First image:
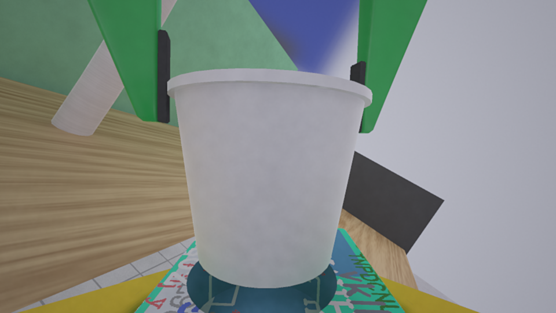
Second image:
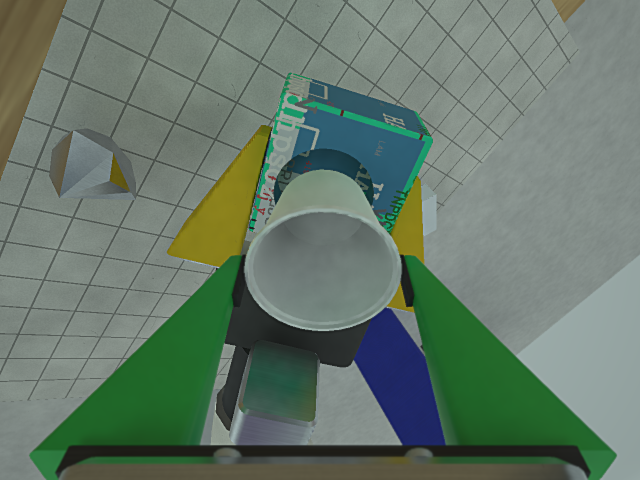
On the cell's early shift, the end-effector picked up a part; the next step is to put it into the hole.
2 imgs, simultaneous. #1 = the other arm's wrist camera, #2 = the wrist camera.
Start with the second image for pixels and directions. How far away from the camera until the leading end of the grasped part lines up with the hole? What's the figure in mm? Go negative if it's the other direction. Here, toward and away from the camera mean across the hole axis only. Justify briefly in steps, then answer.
The second image: leading end at [323, 210], hole at [323, 195]
The first image: leading end at [265, 248], hole at [263, 270]
Let g be the gap along the axis, d the offset away from the second image's camera, and s the offset to the right in the second image
s ≈ -0.2 mm
In the second image it looks 5.8 mm out along the axis: 0.48 g + 0.88 d = 5.8
In the first image it looks 5.8 mm out along the axis: 0.87 g - 0.49 d + 0.12 s = 5.8
Solving: g = 8.0 mm, d = 2.2 mm
=> -2.2

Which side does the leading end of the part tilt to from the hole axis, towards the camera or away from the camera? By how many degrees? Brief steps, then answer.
Leading end at [323, 210]
30 mm back along its center line: [323, 253]
If it were straight, that would be at [322, 253]
The difference has a component of 0.0 px towards the camera
At about 2.27 px/mm, that's 0.0 / 2.27 = 0.0 mm
Its back end leans asin(0.0 / 30) = 0° that way
=> 0°
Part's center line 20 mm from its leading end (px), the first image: [267, 179]
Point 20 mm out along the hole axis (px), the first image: [265, 205]
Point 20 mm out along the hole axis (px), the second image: [323, 220]
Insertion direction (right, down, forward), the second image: [0.01, -0.55, 0.83]
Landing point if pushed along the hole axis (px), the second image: [323, 200]
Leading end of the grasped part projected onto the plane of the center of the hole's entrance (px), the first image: [264, 275]

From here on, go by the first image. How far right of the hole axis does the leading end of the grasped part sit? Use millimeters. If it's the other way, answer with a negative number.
0.4

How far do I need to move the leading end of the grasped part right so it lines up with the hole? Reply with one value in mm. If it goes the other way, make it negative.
-0.4
